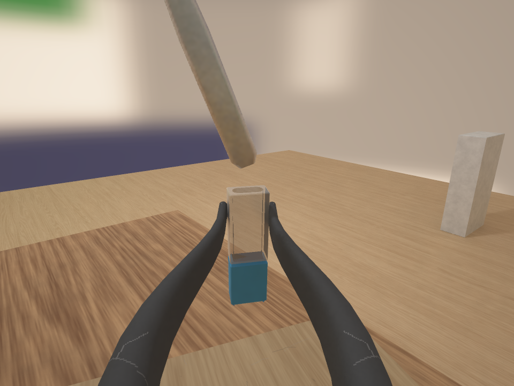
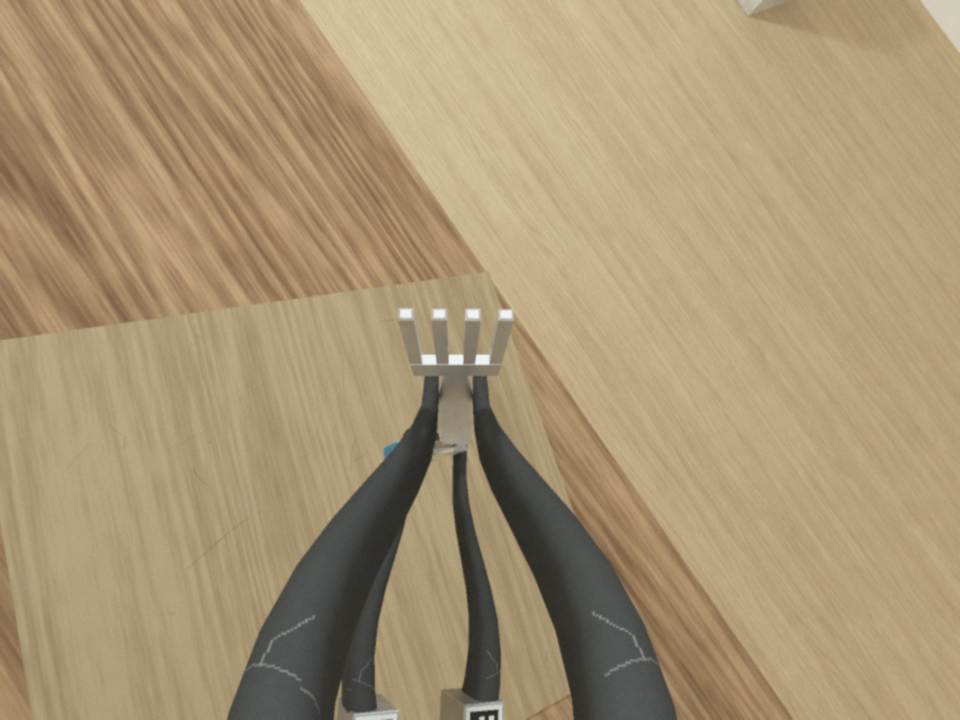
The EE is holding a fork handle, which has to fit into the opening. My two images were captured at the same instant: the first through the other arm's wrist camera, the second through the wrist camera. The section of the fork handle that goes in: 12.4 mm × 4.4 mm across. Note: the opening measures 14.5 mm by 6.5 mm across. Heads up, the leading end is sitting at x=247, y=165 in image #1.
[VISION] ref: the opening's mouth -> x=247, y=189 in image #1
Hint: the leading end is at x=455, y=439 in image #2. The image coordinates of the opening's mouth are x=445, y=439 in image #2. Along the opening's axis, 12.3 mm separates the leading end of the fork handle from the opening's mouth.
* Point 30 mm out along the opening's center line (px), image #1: x=248, y=124
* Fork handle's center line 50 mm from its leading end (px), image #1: x=200, y=50
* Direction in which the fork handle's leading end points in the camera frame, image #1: [0.35, 0.86, 0.38]
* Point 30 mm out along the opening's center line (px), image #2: x=473, y=429
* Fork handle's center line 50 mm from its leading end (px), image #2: x=455, y=418
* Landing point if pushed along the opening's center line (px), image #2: x=444, y=443
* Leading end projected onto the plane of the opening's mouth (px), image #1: x=247, y=191
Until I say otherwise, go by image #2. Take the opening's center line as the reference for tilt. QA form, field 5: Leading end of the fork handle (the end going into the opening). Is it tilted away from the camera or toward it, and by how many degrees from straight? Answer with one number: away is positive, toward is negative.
20°
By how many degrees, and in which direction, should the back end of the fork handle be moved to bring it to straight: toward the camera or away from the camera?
20°, away from the camera
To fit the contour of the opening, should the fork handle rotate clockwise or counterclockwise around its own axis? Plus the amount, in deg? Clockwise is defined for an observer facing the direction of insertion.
Counterclockwise, 8°
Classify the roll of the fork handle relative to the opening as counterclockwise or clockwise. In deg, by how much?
Clockwise, 8°
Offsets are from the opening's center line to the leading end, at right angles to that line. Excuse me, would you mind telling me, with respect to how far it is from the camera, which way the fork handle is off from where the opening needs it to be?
Too near the camera
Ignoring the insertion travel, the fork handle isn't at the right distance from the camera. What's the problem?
It's too close to the camera.
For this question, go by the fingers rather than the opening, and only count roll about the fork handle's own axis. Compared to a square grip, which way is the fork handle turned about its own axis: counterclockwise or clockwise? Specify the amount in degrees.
0°
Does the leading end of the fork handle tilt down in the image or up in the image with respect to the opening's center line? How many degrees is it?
Down, 7°
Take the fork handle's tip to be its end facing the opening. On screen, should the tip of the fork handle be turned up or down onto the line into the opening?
up
